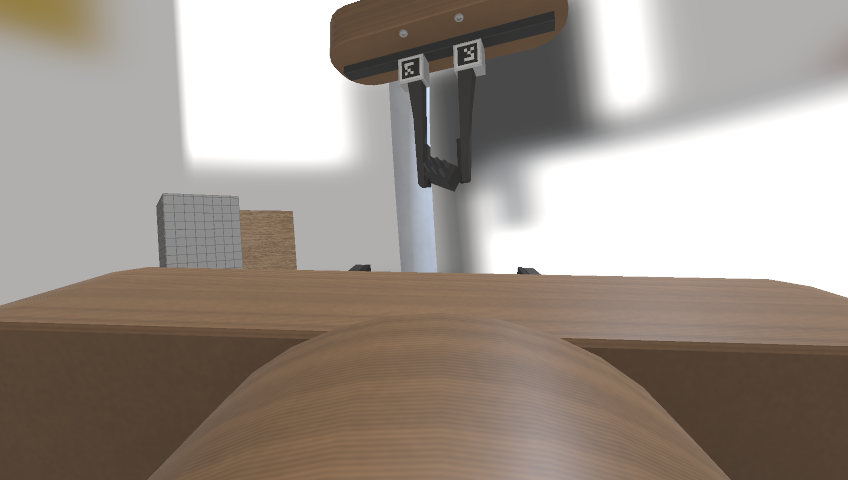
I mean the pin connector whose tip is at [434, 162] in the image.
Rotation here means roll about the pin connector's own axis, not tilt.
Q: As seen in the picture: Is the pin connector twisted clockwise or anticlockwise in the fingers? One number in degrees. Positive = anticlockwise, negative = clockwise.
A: -26.5
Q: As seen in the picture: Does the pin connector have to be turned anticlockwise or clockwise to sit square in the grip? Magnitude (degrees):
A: anticlockwise, 26.5°
